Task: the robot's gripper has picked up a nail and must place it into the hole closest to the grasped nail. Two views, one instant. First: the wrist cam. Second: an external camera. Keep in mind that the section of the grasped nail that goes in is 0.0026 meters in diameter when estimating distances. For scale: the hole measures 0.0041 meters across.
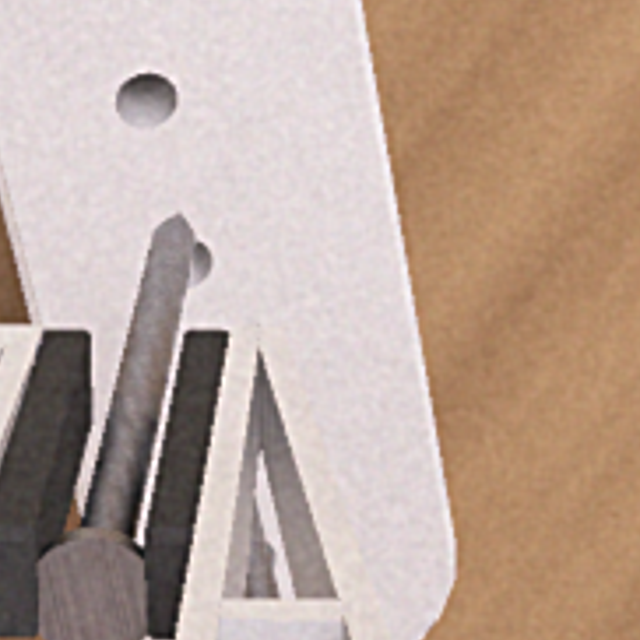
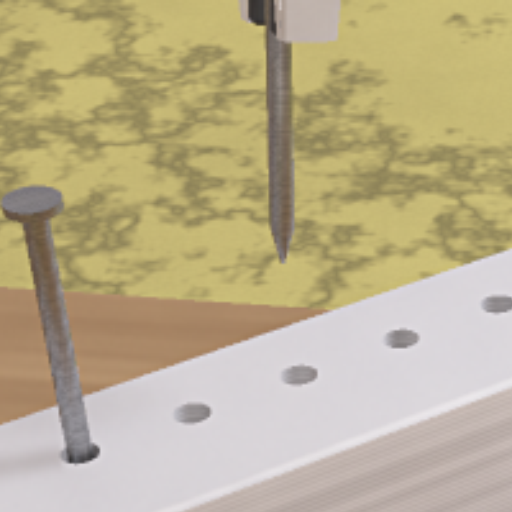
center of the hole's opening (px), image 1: (146, 100)
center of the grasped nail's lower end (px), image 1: (179, 215)
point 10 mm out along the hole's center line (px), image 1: (165, 177)
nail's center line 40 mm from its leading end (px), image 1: (104, 544)
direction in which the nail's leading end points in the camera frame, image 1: [0.02, -0.25, 0.97]
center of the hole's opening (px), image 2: (298, 375)
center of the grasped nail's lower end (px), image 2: (282, 263)
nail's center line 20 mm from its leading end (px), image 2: (279, 73)
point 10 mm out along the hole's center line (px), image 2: (288, 295)
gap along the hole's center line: 14.1 mm
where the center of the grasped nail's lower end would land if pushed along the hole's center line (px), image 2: (297, 377)
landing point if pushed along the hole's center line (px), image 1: (152, 104)

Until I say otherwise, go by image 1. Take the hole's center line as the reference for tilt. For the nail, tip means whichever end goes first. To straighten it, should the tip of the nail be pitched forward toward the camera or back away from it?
The tip should be pitched forward toward the camera.

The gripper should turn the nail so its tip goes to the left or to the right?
So the tip goes to the left.

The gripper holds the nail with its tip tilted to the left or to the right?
The tip is tilted to the right.

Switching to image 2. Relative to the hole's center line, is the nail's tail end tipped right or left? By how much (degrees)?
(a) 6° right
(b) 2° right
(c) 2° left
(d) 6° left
a

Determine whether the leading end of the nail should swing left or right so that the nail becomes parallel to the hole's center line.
right
